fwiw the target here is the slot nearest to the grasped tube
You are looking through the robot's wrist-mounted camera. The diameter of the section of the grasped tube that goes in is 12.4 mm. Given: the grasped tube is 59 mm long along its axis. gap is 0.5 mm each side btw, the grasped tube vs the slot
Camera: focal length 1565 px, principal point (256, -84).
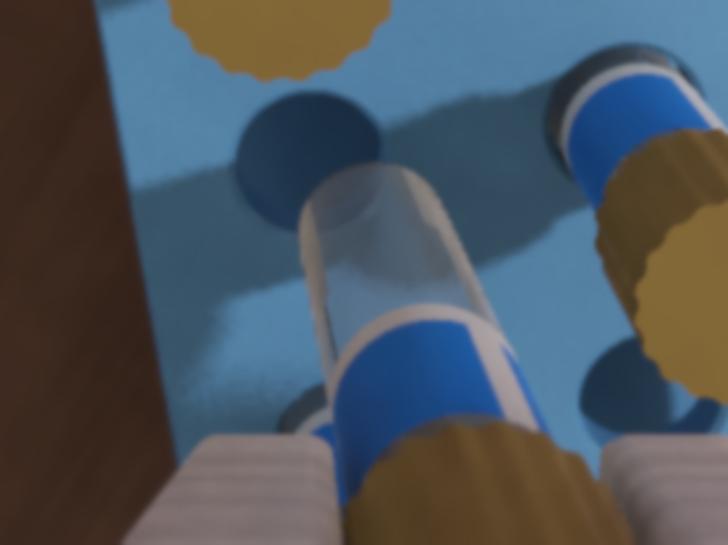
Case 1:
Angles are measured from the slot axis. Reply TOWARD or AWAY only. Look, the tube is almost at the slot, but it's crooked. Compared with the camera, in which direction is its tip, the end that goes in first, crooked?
AWAY
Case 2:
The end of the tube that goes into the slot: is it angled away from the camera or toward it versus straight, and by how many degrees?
Away from the camera, 4.0°
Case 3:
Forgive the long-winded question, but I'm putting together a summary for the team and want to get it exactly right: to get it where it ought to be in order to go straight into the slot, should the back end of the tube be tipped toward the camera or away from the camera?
Away
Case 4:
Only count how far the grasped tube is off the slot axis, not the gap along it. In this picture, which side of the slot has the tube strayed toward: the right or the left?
It has strayed toward the right.
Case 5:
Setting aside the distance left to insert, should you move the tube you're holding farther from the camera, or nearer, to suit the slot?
Nearer
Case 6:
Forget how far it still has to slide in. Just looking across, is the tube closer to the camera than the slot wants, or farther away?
farther away
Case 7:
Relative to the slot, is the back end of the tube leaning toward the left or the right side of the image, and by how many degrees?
Toward the right side, 2.1 degrees
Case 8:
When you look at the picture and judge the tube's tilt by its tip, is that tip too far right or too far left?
The tip is too far left.
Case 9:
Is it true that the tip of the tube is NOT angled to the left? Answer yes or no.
no
